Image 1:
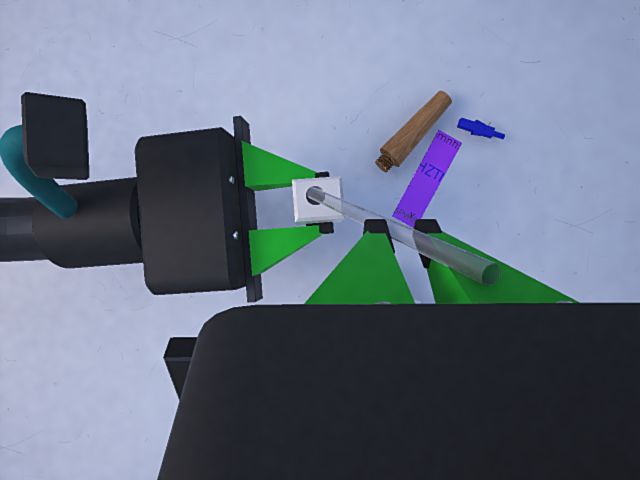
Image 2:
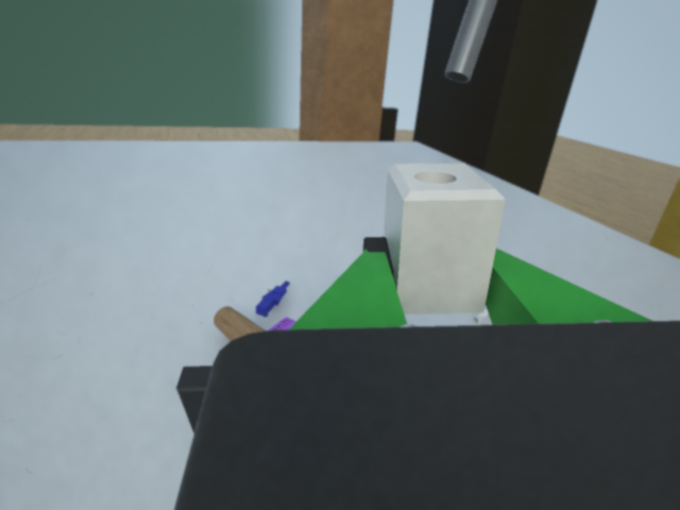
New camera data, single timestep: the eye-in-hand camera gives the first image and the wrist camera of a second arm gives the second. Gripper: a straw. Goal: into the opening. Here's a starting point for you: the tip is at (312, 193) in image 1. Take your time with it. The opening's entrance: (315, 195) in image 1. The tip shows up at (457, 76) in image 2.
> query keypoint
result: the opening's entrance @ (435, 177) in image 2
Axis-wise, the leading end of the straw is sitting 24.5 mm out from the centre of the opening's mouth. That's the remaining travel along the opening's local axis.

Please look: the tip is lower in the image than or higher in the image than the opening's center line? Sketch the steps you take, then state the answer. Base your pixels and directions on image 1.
Tip at (312, 193), opening at (315, 195)
Gap along the axis ≈ 24.5 mm
Pushed straight in, it lands at (311, 199)
Its miss has a component of 3.7 px down in the image
Scale that way ≈ 1.73 px/mm
Offset = 3.7 / 1.73 = 2.1 mm
Answer: lower
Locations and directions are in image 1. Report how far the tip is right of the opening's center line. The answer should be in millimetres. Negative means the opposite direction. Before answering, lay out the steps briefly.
Tip at (312, 193), opening at (315, 195)
Gap along the axis ≈ 24.5 mm
Pushed straight in, it lands at (311, 199)
Its miss has a component of 3.7 px left
Scale that way ≈ 1.73 px/mm
Offset = 3.7 / 1.73 = 2.1 mm
Answer: -2.1
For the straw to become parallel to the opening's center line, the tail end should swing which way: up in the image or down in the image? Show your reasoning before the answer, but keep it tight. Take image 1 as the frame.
Tip at (312, 193)
50 mm back along its center line: (356, 213)
If it were straight, that would be at (314, 174)
The difference has a component of 37.0 px down in the image
At about 2.55 px/mm, that's 37.0 / 2.55 = 14.5 mm
Its tail end leans asin(14.5 / 50) = 17° that way, so its tip points up in the image
Answer: up
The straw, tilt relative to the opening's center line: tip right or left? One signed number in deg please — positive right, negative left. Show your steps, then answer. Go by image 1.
Tip at (312, 193)
50 mm back along its center line: (356, 213)
If it were straight, that would be at (314, 174)
The difference has a component of 43.5 px right
At about 2.55 px/mm, that's 43.5 / 2.55 = 17.1 mm
Its tail end leans asin(17.1 / 50) = 20° that way, so its tip points left
Answer: -20
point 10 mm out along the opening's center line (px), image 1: (315, 193)
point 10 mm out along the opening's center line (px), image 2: (439, 138)
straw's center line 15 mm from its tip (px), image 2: (479, 11)
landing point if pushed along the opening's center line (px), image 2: (444, 179)
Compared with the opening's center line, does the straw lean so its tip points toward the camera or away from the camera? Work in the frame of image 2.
toward
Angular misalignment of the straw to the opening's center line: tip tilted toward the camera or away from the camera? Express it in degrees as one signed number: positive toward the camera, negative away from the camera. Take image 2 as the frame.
24
